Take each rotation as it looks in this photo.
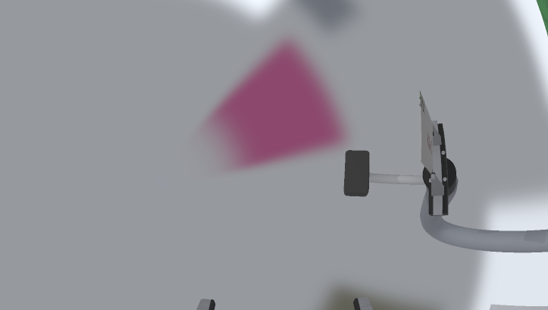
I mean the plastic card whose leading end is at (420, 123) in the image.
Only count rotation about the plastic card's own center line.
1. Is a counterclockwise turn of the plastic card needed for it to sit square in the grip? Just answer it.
Yes
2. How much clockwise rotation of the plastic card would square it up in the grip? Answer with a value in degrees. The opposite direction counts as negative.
-5.3
